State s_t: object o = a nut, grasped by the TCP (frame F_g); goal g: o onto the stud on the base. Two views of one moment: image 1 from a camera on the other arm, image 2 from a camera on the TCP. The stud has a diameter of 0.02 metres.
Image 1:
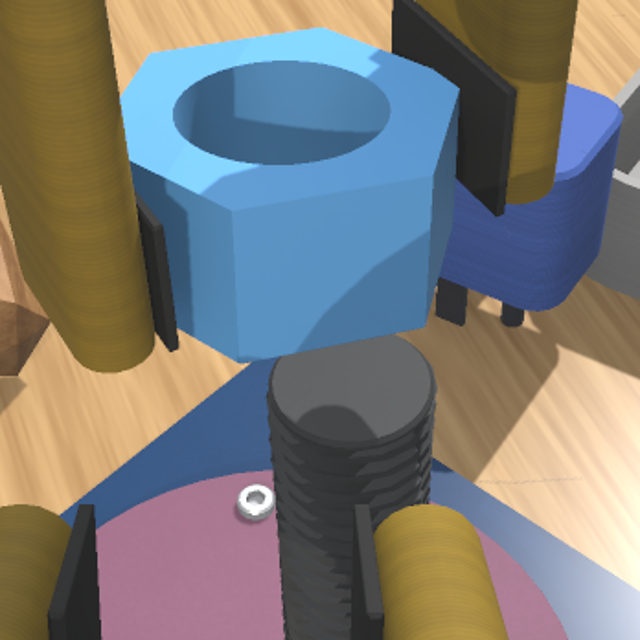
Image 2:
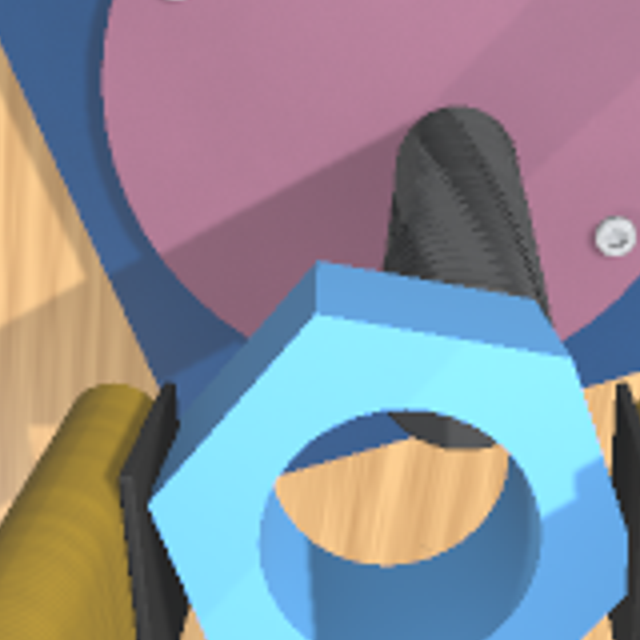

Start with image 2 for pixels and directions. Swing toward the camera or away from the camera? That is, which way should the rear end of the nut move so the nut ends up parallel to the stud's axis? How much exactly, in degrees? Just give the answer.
7° away
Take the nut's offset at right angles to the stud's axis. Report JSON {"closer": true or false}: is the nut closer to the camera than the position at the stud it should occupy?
{"closer": true}
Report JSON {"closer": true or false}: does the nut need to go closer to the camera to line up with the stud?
{"closer": false}
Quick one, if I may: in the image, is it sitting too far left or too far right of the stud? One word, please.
left
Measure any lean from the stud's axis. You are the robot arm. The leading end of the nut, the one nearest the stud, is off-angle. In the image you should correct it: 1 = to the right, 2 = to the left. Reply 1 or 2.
1
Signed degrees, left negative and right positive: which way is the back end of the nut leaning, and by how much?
+5°
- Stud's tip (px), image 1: (351, 381)
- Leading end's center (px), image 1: (284, 258)
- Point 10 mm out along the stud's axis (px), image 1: (350, 319)
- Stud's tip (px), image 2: (464, 371)
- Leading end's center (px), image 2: (390, 456)
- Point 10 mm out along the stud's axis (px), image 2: (466, 415)
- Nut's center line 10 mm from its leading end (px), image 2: (396, 503)
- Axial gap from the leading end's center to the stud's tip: 20.9 mm
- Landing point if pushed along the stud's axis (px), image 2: (398, 356)
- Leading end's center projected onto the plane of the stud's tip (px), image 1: (292, 394)
